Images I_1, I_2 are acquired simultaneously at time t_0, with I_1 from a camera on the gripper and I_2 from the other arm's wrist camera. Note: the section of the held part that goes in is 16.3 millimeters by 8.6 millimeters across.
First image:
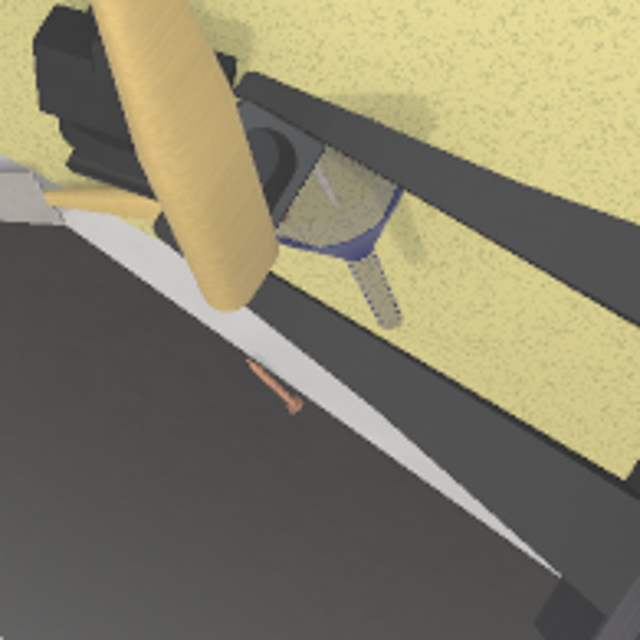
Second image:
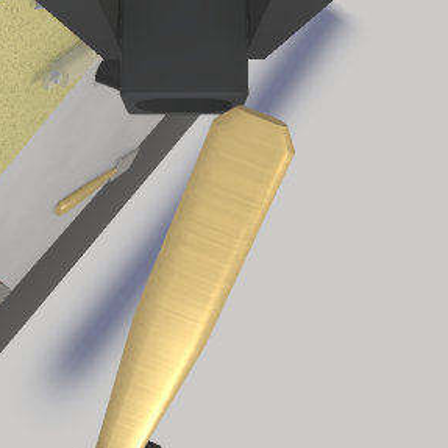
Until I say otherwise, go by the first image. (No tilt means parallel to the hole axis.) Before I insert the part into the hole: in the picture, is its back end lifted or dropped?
Lifted
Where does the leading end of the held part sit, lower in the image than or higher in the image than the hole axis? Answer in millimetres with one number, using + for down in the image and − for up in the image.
16
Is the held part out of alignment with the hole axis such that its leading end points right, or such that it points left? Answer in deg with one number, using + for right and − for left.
11.9
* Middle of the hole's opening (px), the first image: (249, 181)
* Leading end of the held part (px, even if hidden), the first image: (244, 278)
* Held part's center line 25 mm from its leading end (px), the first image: (217, 209)
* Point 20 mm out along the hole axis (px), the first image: (257, 188)
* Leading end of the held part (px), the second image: (262, 115)
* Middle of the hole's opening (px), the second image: (184, 105)
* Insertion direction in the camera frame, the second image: [0.00, -0.98, 0.19]
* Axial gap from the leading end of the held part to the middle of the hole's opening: 4 mm
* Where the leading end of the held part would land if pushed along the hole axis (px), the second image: (262, 96)
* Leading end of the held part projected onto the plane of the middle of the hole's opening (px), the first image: (243, 275)
